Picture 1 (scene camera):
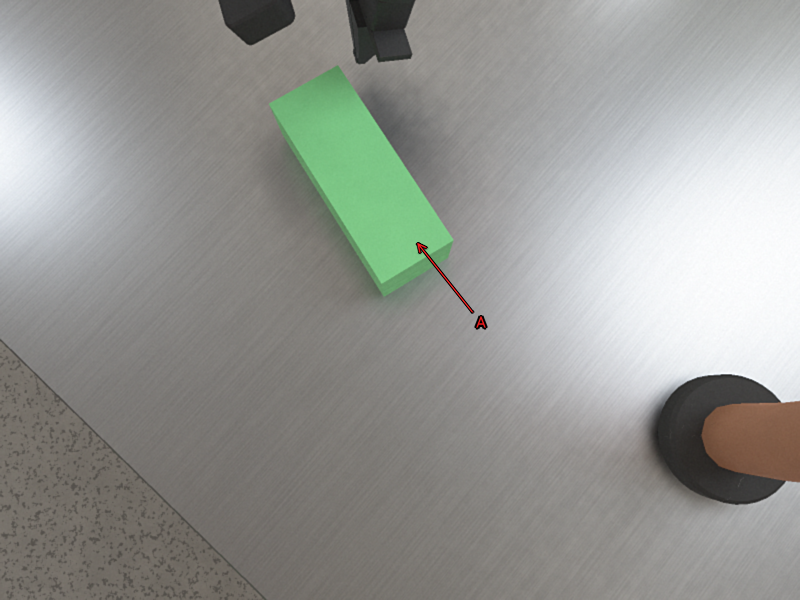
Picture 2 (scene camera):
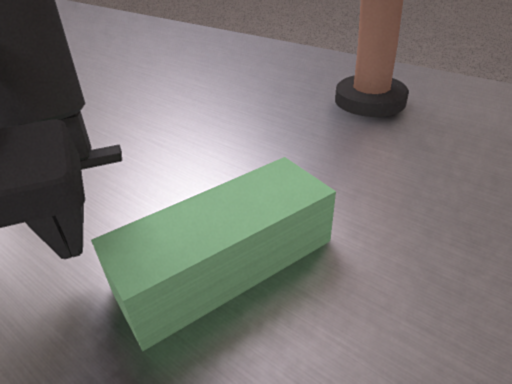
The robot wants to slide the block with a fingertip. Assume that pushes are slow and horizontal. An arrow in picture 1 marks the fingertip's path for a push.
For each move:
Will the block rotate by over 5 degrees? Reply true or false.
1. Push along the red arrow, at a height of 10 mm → false
